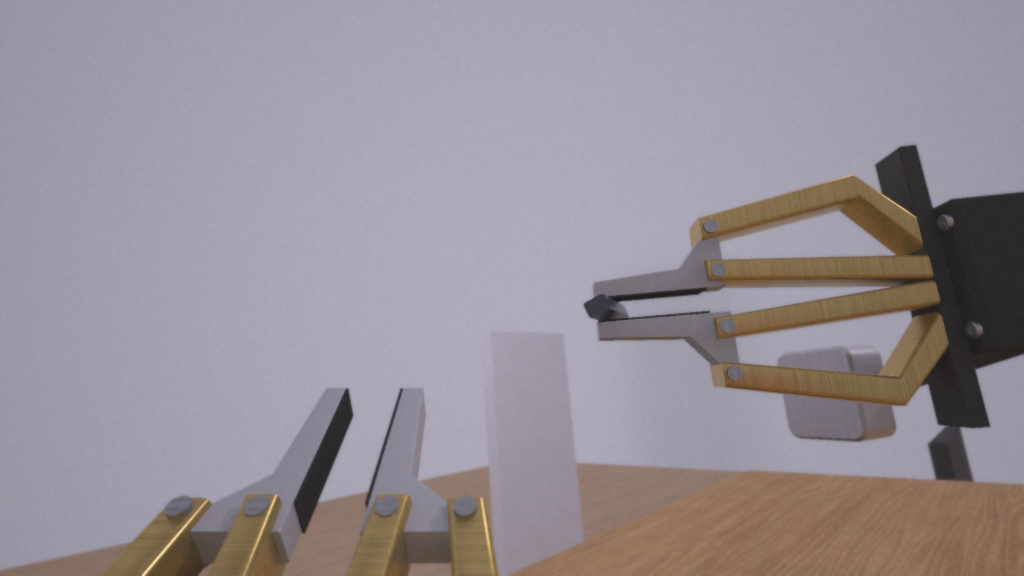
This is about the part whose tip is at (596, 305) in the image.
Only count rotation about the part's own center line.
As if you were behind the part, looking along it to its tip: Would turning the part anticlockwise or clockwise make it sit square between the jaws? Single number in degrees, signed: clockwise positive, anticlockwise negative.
-20
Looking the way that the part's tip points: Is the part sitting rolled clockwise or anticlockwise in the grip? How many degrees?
clockwise, 20 degrees
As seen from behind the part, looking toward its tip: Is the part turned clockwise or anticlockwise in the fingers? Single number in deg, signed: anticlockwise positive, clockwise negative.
-20
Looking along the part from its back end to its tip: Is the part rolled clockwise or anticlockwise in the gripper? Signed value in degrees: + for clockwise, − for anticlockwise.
20
